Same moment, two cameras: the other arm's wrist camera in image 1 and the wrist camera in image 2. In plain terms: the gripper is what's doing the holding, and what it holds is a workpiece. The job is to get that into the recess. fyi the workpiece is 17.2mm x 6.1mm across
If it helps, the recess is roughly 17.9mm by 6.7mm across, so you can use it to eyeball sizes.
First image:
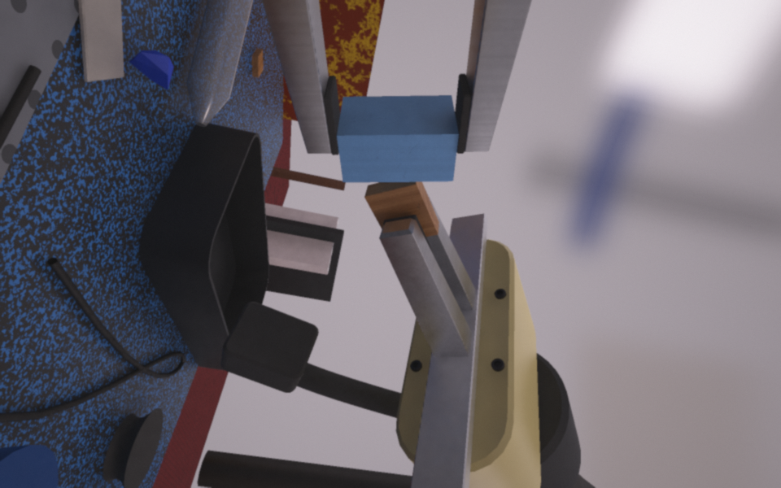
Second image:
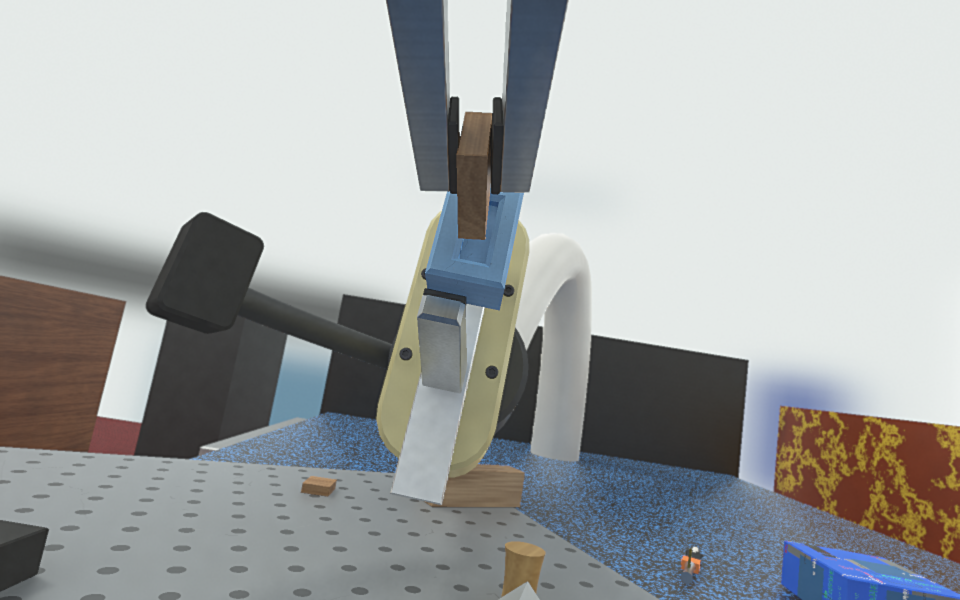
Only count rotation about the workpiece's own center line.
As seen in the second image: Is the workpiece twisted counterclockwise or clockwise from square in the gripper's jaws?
Clockwise

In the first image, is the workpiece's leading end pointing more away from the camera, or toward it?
Toward

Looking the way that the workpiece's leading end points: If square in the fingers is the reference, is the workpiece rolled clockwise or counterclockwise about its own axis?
Clockwise

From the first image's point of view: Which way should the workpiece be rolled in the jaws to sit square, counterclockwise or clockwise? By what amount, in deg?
4° clockwise

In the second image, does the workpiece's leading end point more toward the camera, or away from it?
Away

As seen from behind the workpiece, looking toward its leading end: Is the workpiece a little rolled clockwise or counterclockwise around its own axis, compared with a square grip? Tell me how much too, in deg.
4° clockwise
